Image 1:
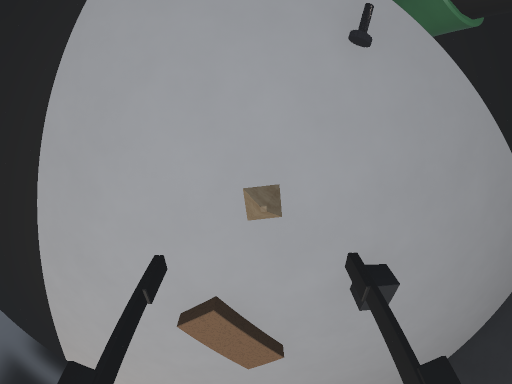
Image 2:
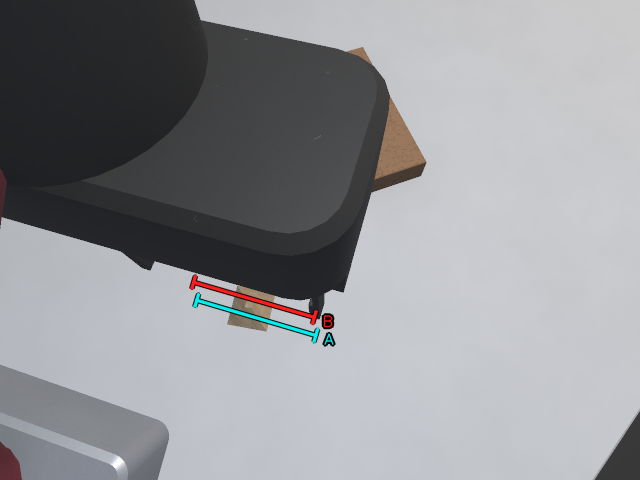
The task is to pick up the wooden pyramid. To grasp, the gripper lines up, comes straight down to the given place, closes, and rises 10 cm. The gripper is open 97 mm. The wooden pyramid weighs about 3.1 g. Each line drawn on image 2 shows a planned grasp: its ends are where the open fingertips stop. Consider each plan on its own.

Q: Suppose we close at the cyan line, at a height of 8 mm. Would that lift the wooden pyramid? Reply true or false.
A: false

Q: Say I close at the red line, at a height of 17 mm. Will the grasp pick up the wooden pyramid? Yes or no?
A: No

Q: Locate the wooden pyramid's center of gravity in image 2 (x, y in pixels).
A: (250, 307)
